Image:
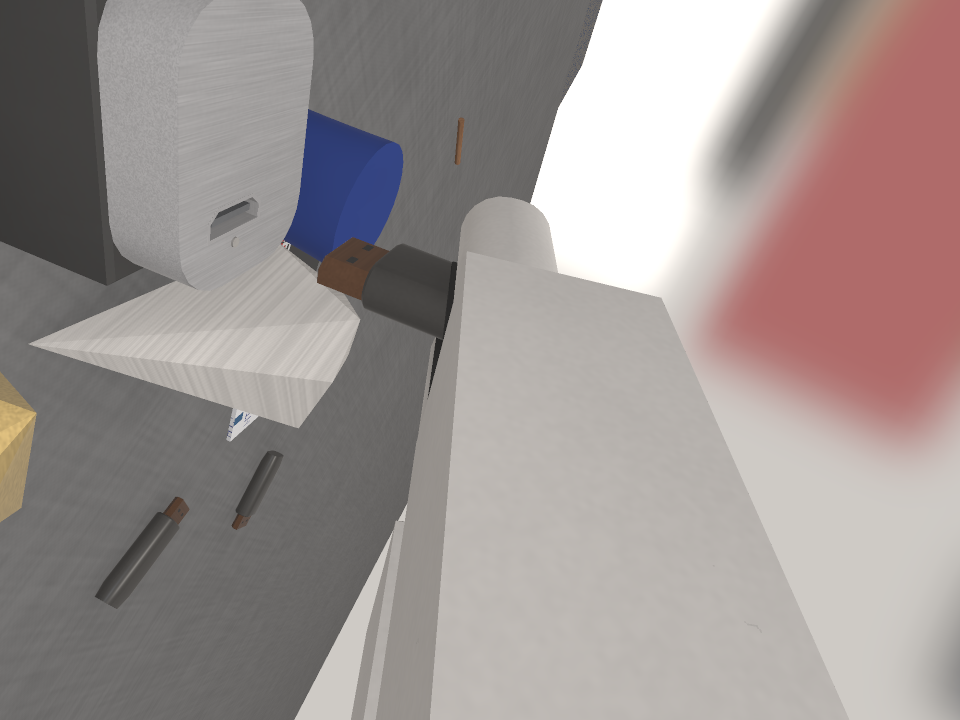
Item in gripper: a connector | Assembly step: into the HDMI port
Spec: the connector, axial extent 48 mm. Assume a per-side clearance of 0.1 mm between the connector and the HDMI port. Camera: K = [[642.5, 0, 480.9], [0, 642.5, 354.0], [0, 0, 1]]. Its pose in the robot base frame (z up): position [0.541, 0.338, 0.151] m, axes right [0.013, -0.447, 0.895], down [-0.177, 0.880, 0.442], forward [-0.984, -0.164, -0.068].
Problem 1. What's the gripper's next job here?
It's lined up and straight, so push it straight in.
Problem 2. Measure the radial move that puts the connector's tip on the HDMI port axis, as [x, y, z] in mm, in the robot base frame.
[0.0, 0.0, 0.0]
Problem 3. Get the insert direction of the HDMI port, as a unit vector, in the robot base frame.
[-0.06, 0.07, -1.00]
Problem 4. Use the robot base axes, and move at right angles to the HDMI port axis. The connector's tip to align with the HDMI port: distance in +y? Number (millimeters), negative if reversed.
0
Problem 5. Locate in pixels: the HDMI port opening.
(235, 216)
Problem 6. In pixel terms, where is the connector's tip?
(337, 256)
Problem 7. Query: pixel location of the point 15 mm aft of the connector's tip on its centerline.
(413, 286)
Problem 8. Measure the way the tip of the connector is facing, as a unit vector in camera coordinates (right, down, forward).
[-0.92, -0.37, 0.12]
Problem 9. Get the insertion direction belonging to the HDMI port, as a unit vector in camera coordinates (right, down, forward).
[-0.92, -0.37, 0.12]
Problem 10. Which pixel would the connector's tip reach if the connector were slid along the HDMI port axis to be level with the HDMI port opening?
(235, 216)
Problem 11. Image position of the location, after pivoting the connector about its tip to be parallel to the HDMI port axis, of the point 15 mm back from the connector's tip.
(413, 286)
